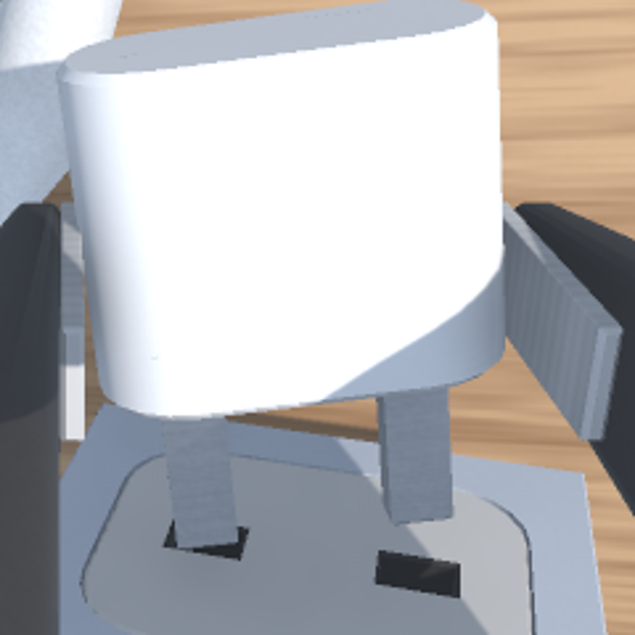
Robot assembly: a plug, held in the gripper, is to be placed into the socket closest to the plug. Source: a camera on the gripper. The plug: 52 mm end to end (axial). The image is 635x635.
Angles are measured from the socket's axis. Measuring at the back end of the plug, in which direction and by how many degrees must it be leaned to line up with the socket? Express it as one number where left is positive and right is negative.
-8°
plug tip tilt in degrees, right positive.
8
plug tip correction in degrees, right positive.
-8
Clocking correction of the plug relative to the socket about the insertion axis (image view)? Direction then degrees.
CW 17 deg
